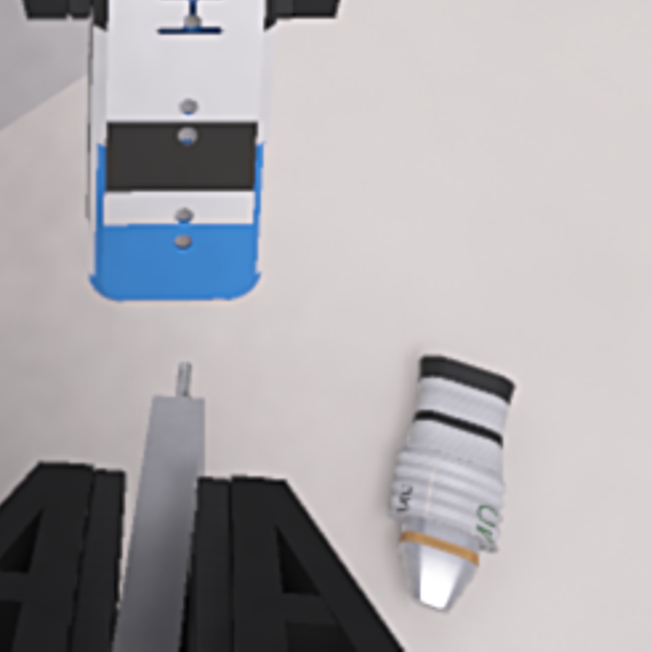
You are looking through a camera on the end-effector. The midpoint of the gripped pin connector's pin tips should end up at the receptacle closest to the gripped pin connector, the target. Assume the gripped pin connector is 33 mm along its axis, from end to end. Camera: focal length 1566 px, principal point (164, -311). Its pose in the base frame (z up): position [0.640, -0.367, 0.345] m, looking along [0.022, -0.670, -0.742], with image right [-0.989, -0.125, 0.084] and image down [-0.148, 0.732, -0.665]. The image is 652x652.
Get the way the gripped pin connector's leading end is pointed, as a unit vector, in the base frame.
[-0.04, -0.79, -0.62]
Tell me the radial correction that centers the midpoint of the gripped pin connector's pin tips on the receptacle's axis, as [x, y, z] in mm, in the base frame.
[-0.9, -0.6, 0.7]
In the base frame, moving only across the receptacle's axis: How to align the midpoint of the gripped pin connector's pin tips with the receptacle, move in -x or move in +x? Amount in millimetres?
-x, 0.9 mm
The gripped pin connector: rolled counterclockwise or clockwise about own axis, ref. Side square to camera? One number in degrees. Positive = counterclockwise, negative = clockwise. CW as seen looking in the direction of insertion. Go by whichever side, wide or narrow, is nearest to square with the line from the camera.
7
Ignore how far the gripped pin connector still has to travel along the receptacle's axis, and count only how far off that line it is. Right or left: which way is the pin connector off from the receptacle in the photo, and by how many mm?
Left, 1.1 mm
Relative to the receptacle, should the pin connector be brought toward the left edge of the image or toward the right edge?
It should be brought toward the right edge.
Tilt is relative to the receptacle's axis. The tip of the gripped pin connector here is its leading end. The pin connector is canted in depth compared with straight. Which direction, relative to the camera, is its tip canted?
Away from the camera
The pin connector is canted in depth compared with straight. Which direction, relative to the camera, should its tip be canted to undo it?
Toward the camera
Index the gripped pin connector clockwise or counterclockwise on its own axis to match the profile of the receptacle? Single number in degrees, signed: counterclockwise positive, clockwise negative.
-2
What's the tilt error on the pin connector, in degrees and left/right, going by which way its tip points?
8° right
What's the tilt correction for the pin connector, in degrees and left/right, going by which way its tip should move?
8° left
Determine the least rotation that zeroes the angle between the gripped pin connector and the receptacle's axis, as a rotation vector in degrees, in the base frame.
[-7, -6, 8]
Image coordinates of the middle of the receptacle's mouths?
(183, 230)
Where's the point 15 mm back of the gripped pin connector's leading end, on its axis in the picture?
(167, 526)
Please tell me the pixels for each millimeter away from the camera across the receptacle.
10.4
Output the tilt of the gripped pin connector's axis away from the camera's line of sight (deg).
33 degrees
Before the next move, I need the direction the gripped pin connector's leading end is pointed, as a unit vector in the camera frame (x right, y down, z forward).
[0.09, -0.16, 0.98]
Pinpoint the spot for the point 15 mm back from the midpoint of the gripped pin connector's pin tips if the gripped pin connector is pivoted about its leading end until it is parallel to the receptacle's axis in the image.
(202, 554)
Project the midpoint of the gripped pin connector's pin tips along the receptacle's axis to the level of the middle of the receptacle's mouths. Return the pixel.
(170, 239)
